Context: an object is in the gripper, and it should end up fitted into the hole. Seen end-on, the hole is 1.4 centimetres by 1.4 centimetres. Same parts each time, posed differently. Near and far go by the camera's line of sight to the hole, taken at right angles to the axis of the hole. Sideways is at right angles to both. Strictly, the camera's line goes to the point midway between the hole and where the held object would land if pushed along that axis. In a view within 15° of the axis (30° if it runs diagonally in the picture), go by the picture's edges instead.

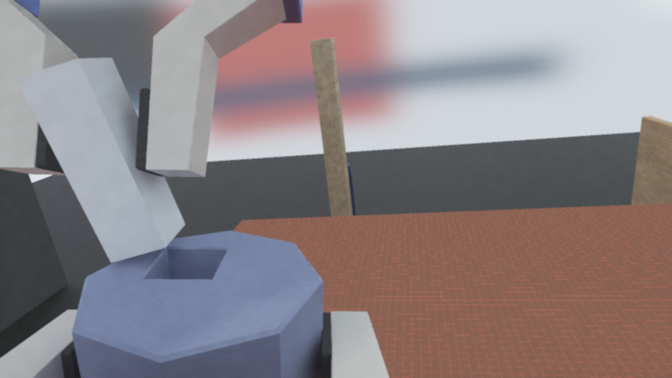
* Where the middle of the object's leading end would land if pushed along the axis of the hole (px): (151, 253)

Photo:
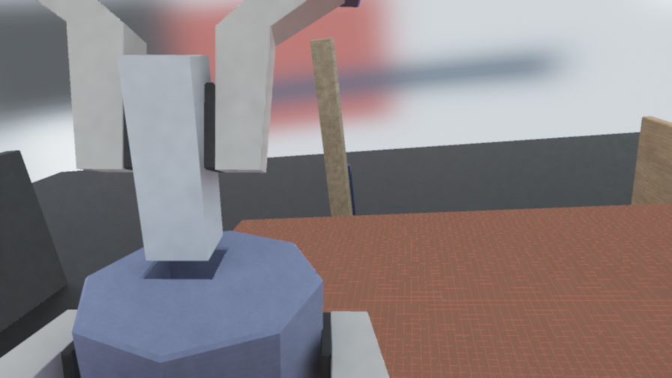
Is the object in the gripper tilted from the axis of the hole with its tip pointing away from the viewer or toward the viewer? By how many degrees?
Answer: 0°
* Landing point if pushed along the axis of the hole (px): (188, 261)

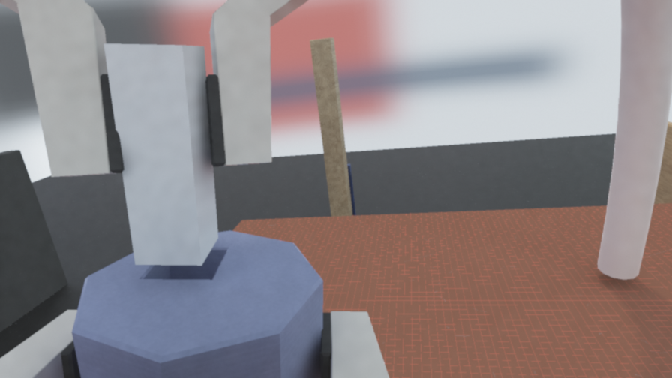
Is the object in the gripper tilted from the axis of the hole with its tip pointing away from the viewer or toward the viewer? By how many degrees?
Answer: 0°
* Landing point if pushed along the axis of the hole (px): (182, 273)

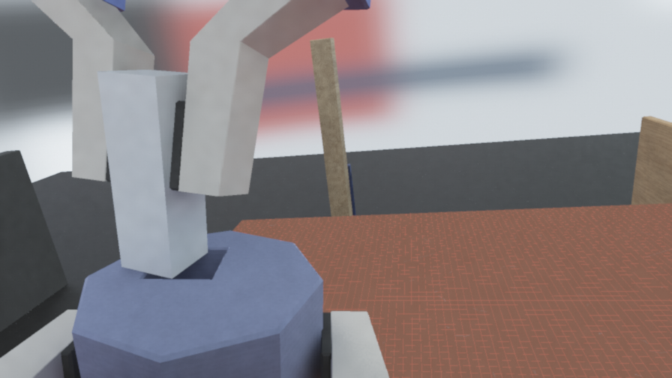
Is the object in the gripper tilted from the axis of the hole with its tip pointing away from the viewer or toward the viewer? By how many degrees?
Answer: Away, 1°
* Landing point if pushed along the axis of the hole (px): (166, 260)

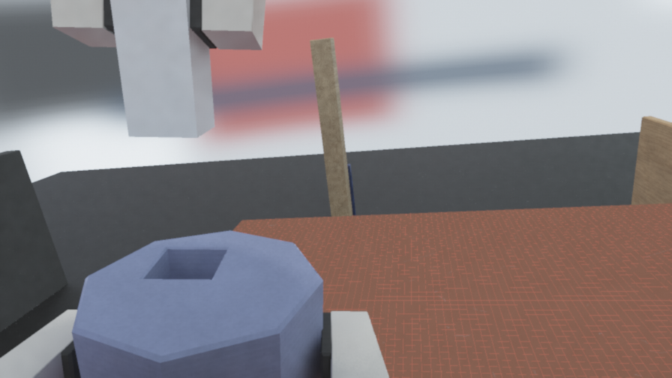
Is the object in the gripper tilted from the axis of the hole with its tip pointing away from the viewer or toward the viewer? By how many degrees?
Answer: 0°
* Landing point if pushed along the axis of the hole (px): (187, 261)

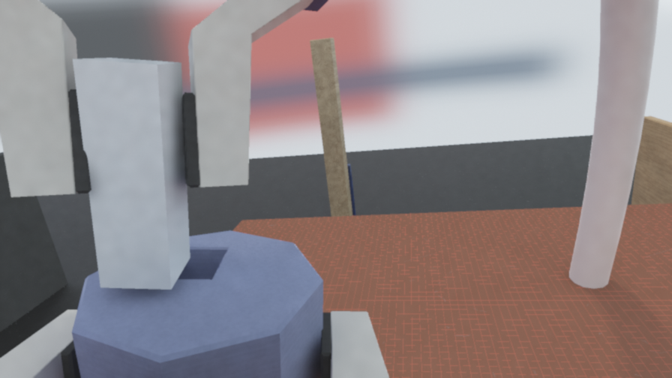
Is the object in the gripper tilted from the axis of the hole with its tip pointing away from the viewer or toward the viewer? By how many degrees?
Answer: Away, 1°
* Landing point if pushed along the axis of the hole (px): (150, 283)

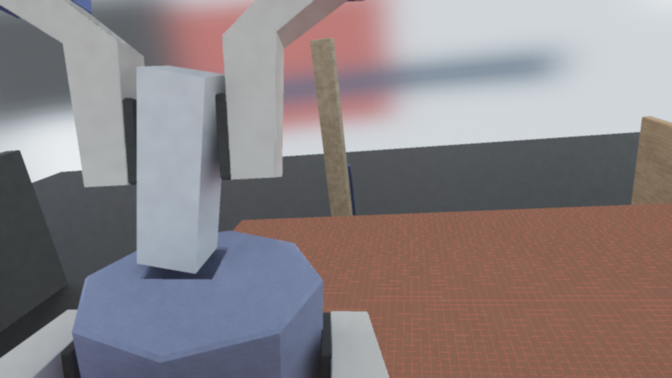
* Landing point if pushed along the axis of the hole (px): (179, 259)

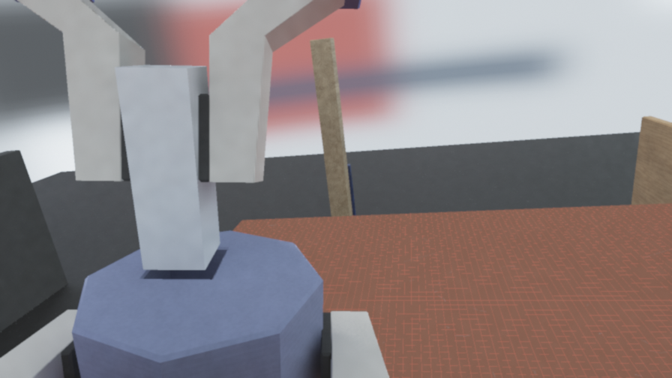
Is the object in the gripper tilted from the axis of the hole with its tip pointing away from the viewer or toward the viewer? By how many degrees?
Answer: 0°
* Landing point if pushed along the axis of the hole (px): (184, 261)
